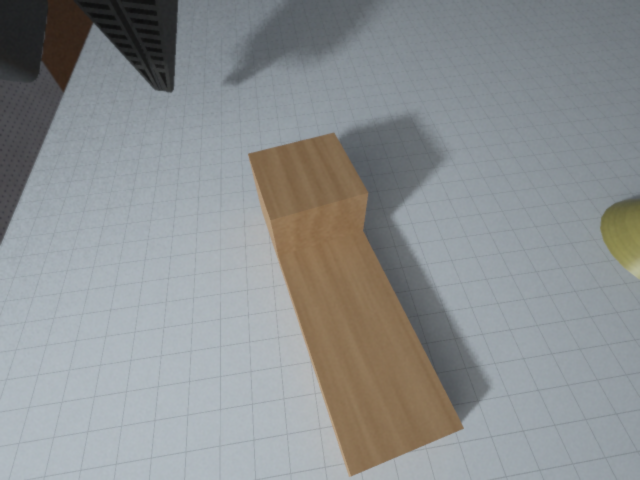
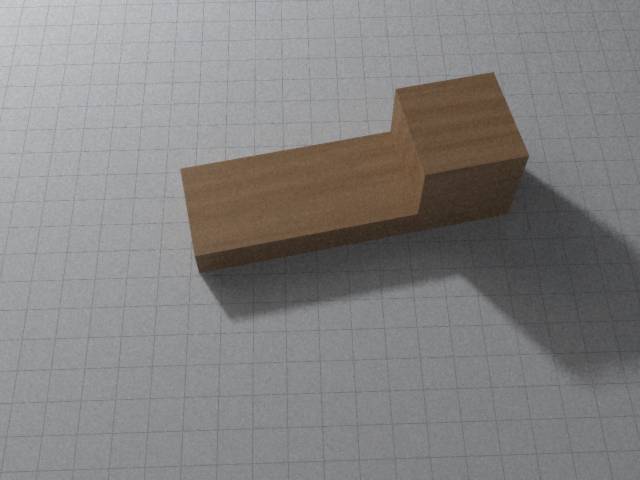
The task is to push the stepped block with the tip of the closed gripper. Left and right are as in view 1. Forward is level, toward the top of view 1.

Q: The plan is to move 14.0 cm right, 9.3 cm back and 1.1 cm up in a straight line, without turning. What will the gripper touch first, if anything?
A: The stepped block
